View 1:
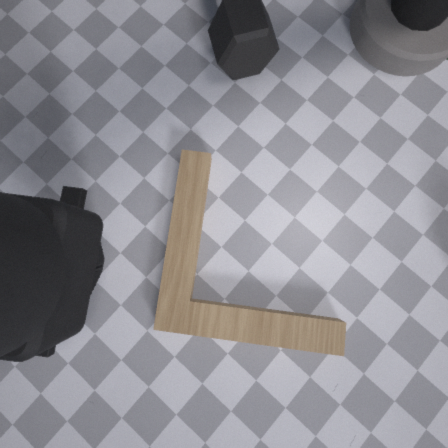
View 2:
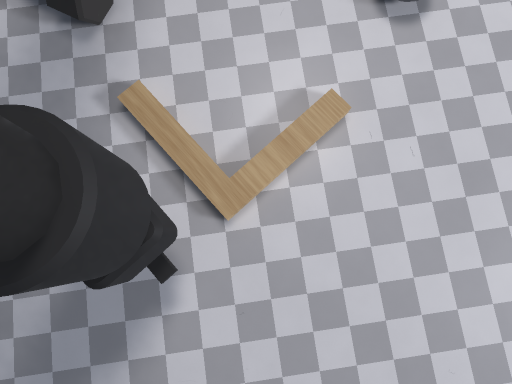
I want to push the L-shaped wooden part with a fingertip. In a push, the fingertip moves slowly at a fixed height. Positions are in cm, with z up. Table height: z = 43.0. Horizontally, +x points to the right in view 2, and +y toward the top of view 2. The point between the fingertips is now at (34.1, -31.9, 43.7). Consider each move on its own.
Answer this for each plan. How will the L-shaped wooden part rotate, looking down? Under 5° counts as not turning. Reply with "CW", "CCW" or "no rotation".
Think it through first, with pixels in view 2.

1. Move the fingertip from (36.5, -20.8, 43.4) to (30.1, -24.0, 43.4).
Center of mass: (231, 147)
Path: (183, 91) to (103, 127)
Looking along the push, its line passes 6.1 cm right of the center of mass.
Pushing on the right turns it counterclockwise.
Answer: CCW

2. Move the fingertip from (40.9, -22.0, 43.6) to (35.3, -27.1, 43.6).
Center of mass: (231, 147)
Path: (235, 104) to (165, 164)
Looking along the push, its line passes 2.5 cm right of the center of mass.
Pushing on the right turns it counterclockwise.
Answer: CCW

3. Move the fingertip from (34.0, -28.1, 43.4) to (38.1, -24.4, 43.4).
Center of mass: (231, 147)
Path: (148, 177) to (200, 132)
Looking along the push, its line passes 2.7 cm left of the center of mass.
Pushing on the left turns it clockwise.
Answer: CW

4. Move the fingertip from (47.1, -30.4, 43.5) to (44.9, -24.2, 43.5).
Center of mass: (231, 147)
Path: (314, 206) to (285, 129)
Looking along the push, its line passes 4.6 cm right of the center of mass.
Pushing on the right turns it counterclockwise.
Answer: CCW

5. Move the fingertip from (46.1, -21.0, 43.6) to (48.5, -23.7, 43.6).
Center of mass: (231, 147)
Path: (299, 93) to (329, 123)
Looking along the push, its line passes 7.2 cm left of the center of mass.
Pushing on the left turns it clockwise.
Answer: CW

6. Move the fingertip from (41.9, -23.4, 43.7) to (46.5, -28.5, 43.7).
Center of mass: (231, 147)
Path: (248, 120) to (307, 181)
Looking along the push, its line passes 2.5 cm left of the center of mass.
Pushing on the left turns it clockwise.
Answer: CW
